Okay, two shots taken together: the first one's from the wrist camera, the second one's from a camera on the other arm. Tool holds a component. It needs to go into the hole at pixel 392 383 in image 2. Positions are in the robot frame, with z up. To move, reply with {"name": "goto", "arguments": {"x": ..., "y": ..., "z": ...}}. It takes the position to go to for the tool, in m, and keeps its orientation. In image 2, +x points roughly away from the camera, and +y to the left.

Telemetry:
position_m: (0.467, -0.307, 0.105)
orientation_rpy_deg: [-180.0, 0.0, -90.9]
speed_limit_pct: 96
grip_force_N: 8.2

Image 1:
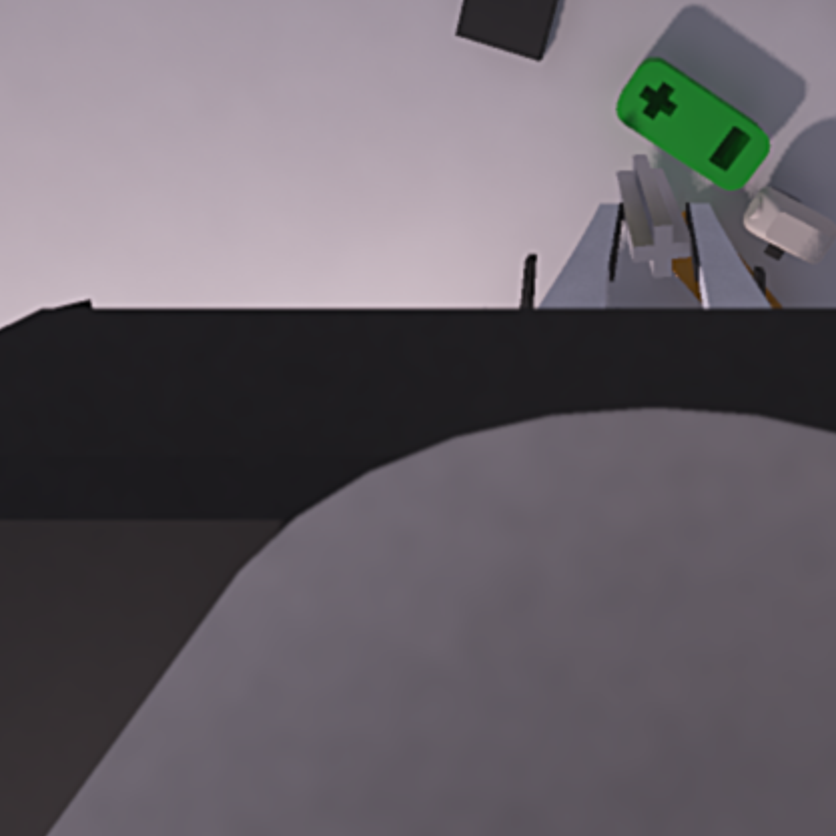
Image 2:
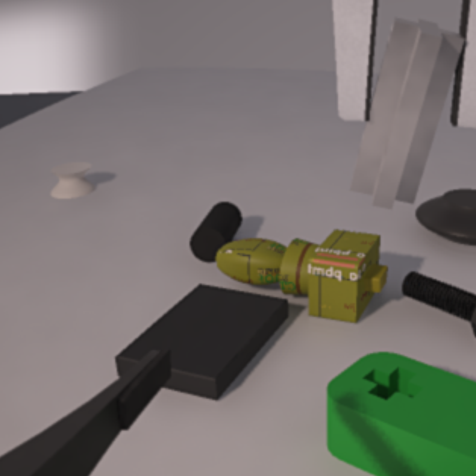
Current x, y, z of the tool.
(0.467, -0.307, 0.105)
